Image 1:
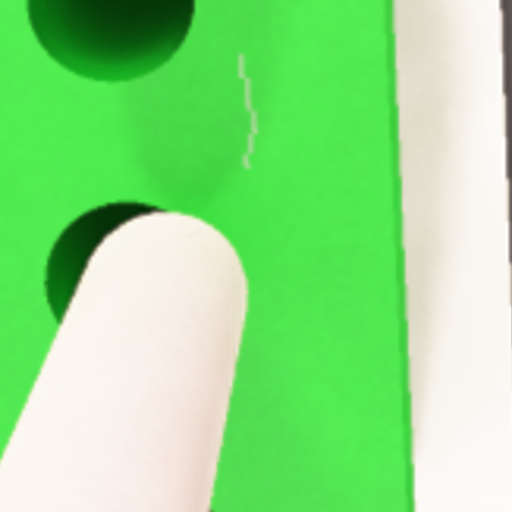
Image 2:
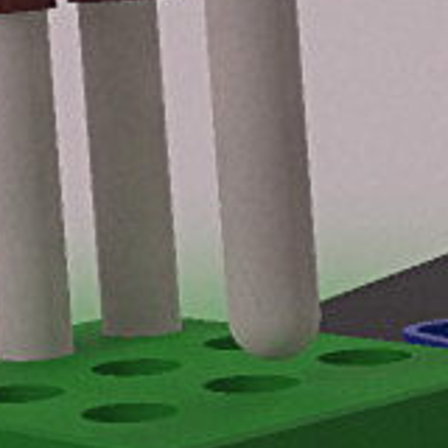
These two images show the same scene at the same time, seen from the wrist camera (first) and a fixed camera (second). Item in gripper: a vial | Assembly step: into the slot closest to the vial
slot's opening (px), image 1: (127, 281)
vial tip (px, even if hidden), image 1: (171, 273)
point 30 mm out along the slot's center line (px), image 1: (80, 408)
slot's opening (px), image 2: (250, 383)
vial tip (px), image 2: (277, 360)
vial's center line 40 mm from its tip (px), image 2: (254, 62)
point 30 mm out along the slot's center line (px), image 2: (234, 162)
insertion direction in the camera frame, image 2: [0.08, 1.00, 0.04]
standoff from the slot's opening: 3 mm
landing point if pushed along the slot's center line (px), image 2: (279, 385)
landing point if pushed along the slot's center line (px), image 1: (175, 261)
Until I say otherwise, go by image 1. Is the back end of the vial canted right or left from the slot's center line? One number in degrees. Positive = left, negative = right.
0.0
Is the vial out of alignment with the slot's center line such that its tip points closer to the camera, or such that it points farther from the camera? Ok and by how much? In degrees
0.0°
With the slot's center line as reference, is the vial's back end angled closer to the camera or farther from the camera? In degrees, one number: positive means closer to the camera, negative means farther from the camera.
0.0
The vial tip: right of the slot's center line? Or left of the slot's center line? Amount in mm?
right, 3 mm
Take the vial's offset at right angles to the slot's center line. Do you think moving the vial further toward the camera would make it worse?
Yes
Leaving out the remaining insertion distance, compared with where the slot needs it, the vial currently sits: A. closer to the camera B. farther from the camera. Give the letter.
A
